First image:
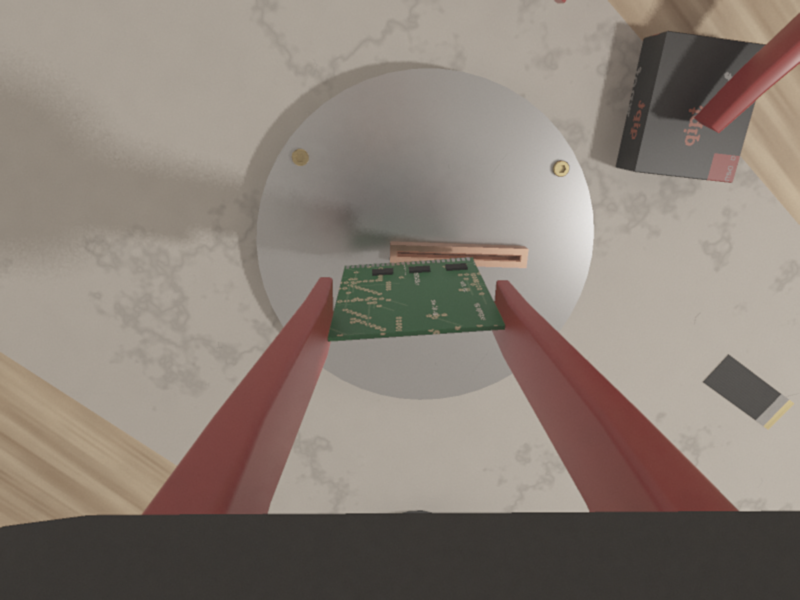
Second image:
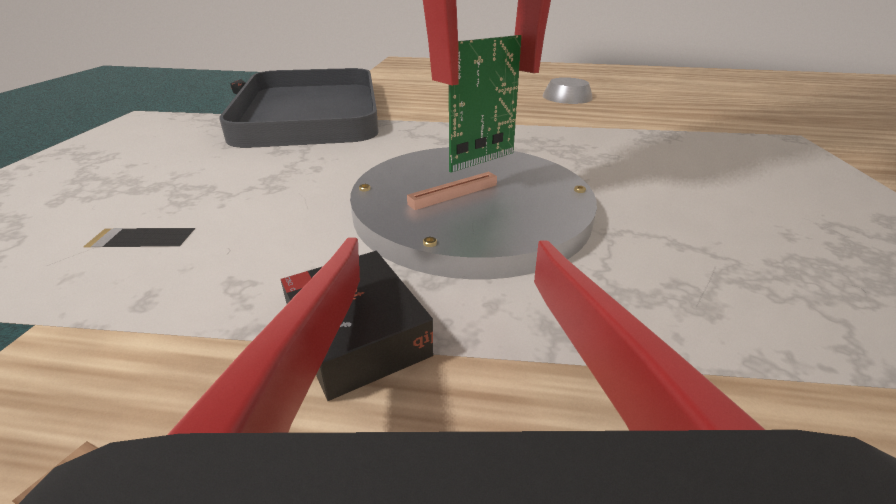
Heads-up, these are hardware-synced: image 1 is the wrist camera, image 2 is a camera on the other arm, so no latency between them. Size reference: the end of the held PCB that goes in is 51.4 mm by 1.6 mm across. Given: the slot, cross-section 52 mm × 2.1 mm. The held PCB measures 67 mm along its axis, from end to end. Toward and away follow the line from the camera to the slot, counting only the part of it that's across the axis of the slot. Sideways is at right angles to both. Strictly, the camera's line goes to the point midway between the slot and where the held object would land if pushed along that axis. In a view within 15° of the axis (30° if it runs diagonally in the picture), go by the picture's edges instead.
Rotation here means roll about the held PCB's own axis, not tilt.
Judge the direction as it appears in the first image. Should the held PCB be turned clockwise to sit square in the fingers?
yes
